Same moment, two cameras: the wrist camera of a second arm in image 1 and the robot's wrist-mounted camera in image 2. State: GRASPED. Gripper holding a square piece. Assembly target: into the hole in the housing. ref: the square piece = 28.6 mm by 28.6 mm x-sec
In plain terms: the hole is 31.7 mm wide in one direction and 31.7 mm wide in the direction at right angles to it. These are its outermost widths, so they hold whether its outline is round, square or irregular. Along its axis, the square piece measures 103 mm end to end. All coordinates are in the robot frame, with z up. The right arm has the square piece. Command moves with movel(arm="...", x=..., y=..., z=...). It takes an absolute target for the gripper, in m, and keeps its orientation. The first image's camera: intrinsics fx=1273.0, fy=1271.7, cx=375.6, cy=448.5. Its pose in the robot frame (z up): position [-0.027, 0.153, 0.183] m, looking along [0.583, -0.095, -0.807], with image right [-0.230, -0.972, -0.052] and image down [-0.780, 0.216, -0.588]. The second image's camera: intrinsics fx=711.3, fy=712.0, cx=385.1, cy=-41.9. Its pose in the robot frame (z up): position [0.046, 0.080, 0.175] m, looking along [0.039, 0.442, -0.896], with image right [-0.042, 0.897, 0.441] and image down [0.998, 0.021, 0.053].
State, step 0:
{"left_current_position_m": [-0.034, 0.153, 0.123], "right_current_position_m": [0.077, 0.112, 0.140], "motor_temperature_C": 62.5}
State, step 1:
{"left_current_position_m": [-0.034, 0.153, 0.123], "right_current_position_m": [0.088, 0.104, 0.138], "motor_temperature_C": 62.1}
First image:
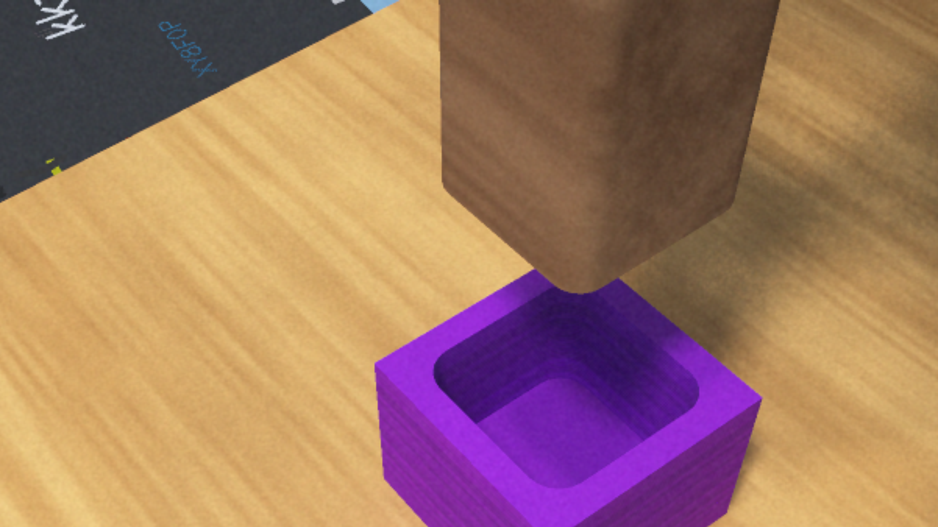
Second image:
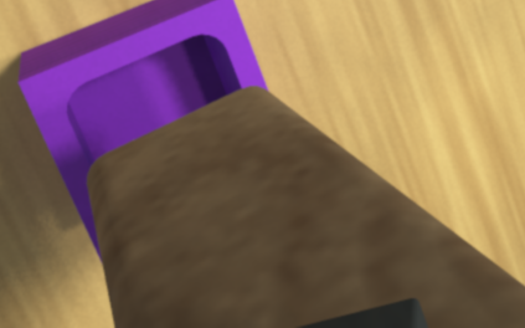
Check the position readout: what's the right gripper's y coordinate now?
0.104
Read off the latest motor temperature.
62.1 C
